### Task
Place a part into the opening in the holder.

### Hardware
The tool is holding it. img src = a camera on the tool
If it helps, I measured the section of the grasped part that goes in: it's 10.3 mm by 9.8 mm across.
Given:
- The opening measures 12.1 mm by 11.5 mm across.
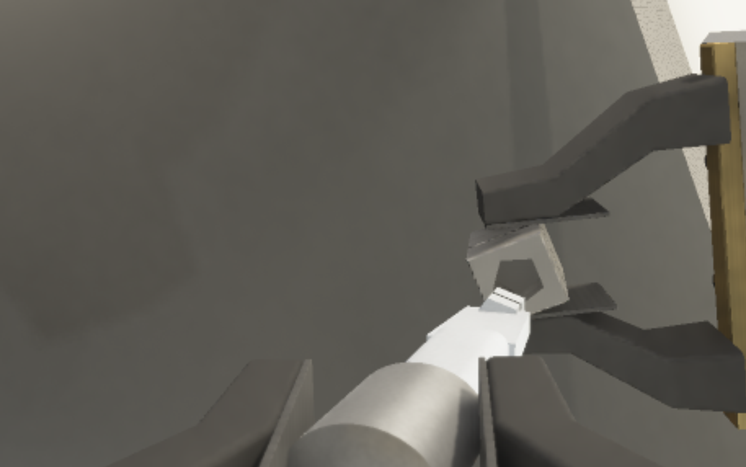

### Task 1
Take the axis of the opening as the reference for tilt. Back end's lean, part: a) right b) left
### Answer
b
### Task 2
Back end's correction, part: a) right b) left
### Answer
a
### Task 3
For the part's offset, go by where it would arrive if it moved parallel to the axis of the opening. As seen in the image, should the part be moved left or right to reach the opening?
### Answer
Right
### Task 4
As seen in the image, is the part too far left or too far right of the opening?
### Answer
Too far left
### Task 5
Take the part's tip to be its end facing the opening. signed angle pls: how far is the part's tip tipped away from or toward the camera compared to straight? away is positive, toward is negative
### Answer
+7.7°
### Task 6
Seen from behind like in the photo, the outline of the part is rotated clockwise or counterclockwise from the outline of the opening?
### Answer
clockwise
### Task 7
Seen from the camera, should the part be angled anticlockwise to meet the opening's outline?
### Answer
Yes
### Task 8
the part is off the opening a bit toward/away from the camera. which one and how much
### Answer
away, 2.3 mm
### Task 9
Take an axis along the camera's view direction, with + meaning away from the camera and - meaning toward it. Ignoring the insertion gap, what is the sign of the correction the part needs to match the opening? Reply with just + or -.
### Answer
-
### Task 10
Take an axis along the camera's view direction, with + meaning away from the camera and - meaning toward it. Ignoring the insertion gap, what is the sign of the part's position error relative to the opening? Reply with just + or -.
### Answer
+
